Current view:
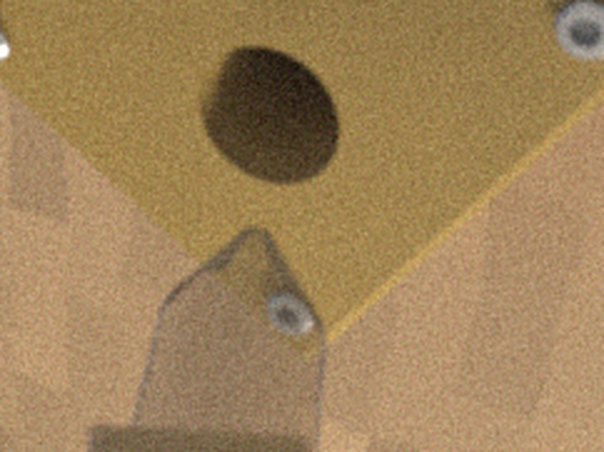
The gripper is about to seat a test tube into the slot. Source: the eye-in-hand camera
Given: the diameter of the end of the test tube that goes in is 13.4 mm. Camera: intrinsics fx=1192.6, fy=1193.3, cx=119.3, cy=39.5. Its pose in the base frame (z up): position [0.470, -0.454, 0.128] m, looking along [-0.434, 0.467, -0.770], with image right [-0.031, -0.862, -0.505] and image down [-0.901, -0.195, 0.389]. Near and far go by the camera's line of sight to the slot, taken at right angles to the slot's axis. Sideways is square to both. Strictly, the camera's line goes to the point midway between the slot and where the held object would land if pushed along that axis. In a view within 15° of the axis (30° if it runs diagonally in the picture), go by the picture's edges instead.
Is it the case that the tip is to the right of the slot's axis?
yes
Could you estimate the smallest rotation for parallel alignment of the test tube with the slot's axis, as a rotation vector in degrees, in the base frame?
[-19, 3, 0]
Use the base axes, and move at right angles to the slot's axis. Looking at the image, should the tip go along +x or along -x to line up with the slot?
+x
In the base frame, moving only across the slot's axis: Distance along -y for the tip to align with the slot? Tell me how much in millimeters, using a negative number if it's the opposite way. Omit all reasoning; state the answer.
-7
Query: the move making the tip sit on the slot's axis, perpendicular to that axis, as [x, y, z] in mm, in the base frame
[2.3, 6.6, 0.0]
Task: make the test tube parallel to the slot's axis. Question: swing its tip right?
yes
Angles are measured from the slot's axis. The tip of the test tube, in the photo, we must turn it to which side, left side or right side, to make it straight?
right
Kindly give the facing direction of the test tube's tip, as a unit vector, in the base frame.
[0.04, 0.32, -0.95]
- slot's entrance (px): (266, 116)
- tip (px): (255, 242)
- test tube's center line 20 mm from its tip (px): (228, 410)
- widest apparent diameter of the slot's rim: 155 px
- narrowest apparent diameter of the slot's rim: 123 px
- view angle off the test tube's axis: 38°
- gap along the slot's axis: 17 mm
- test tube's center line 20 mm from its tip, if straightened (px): (144, 381)
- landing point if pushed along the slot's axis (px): (328, 151)
